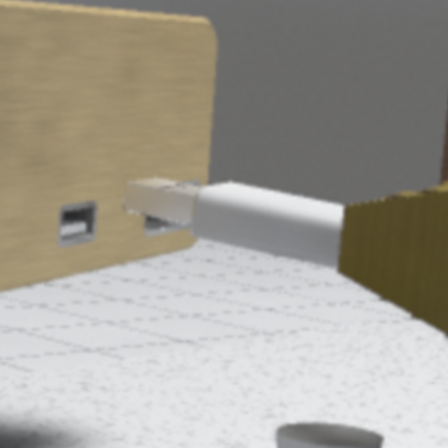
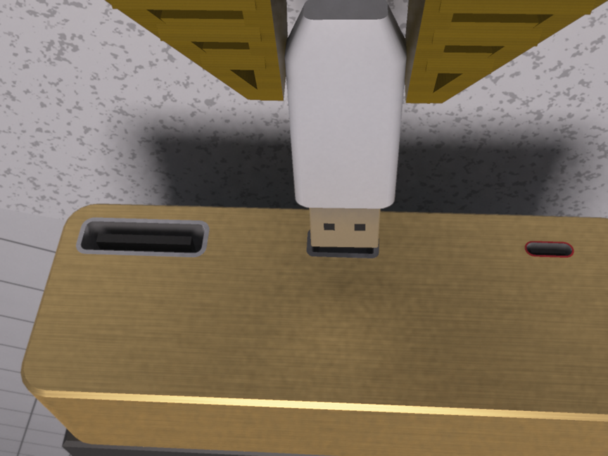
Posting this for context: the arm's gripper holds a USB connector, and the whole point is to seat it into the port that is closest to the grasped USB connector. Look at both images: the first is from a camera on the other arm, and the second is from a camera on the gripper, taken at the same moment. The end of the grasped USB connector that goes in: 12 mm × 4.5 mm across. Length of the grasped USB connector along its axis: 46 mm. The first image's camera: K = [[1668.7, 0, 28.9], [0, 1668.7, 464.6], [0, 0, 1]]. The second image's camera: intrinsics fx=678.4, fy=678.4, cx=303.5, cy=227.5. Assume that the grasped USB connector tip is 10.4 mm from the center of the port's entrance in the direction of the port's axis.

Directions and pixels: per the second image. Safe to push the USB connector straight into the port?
No. Swing the USB connector's tail end 6.6° nearer to the camera, pivoting on its tip. Shift the USB connector 5.6 mm further from the camera. Then push it straight in.
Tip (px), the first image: [138, 193]
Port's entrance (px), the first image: [77, 223]
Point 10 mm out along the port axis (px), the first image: [134, 229]
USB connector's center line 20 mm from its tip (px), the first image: [258, 219]
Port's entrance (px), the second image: [342, 243]
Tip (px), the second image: [344, 238]
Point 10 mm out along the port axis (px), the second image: [343, 214]
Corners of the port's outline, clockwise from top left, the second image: [312, 232], [373, 234], [373, 254], [311, 252]
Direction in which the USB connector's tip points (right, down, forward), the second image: [0.04, 0.65, 0.76]
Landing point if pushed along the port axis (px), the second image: [343, 267]
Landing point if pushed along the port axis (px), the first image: [78, 188]
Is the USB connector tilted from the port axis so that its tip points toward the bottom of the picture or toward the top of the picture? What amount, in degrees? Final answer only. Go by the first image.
6.5° up
